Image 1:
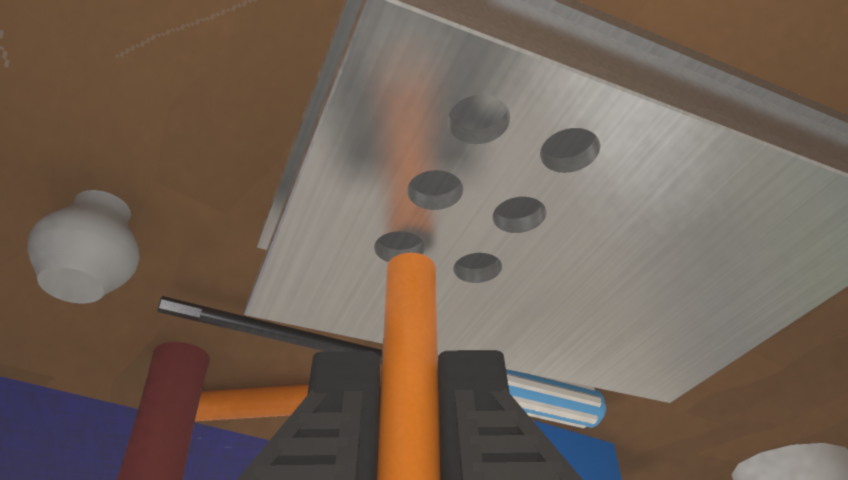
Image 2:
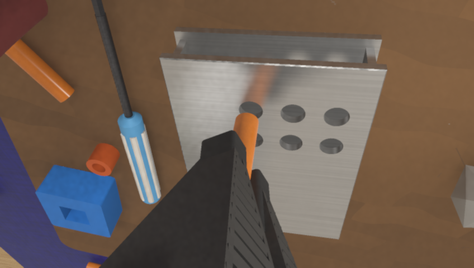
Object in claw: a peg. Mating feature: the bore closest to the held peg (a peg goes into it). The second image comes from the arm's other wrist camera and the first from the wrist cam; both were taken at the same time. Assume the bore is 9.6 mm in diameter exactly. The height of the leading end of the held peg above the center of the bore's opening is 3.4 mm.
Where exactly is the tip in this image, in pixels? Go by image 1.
[411, 269]
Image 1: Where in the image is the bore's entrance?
[399, 248]
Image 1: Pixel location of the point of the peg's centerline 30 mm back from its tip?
[409, 416]
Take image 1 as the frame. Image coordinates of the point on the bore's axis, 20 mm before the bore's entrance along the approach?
[399, 339]
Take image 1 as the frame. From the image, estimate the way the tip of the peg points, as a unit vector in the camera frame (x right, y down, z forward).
[0.00, -0.73, 0.68]
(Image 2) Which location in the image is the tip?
[246, 121]
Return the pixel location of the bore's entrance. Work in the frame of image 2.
[250, 110]
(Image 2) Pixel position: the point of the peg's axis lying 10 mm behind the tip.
[243, 139]
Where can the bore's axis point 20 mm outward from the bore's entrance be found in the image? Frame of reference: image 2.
[242, 148]
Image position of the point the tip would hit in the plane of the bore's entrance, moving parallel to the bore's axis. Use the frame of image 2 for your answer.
[248, 115]
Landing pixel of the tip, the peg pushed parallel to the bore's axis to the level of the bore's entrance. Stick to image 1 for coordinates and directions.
[411, 255]
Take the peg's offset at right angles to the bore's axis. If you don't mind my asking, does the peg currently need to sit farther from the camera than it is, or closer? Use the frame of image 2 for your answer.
closer
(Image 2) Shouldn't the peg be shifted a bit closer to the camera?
Yes
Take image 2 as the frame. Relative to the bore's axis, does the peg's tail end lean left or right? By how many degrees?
Right, 2°
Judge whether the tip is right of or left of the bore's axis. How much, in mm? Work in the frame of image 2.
Left, 0.5 mm
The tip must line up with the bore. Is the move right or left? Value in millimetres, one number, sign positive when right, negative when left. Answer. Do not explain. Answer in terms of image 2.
0.5
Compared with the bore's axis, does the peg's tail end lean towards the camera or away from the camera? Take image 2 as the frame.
Towards
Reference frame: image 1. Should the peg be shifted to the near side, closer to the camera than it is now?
Yes
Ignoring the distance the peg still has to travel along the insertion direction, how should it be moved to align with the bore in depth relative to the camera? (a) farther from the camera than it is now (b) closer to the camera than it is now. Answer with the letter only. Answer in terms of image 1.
b
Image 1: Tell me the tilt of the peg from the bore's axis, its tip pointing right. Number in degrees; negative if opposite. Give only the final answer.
1
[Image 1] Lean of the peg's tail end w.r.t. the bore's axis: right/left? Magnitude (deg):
Left, 1°
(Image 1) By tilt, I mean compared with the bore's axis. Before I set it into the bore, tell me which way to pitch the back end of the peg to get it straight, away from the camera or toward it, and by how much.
Away from the camera by 3°
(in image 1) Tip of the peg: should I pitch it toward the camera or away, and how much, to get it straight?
Toward, 3°
